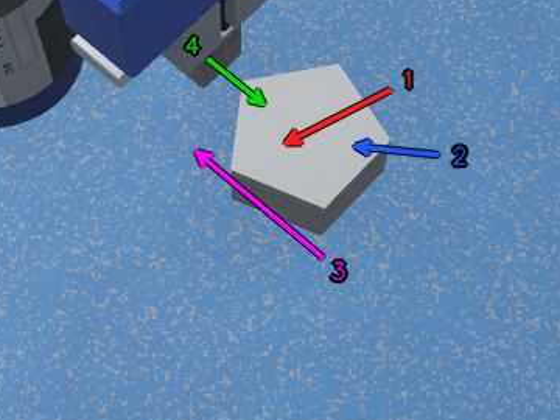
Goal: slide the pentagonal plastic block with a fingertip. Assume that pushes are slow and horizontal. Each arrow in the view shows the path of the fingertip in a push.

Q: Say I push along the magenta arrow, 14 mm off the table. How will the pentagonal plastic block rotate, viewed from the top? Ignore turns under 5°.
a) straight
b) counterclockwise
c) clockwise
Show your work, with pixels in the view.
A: The push goes from [322, 256] to [197, 152].
In the view, it goes mostly left.
The center of mass is at [304, 147].
The push's line passes below the center of mass.
Pushing left, below the center of mass, turns it clockwise.
Answer: c
